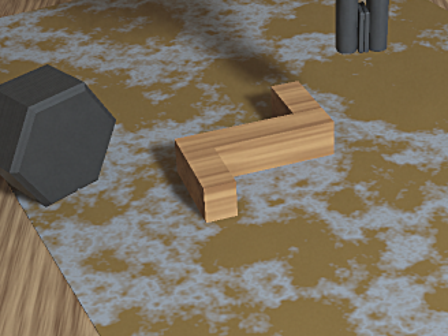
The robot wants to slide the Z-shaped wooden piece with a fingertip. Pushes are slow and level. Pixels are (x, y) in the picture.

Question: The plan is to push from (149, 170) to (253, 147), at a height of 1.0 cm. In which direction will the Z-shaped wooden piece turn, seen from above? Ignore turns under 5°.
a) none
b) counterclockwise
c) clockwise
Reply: a
